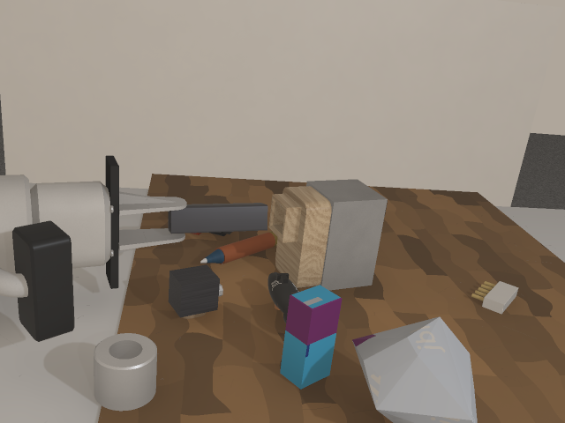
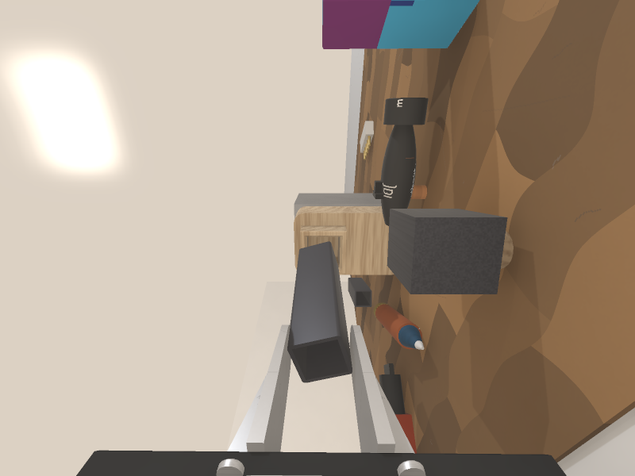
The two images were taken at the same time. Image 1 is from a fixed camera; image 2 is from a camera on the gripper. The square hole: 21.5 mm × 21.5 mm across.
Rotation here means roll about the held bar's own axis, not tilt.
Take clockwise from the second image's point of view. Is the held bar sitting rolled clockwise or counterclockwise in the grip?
Counterclockwise

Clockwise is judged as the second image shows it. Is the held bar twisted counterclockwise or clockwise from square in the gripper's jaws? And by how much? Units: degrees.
Counterclockwise, 16 deg
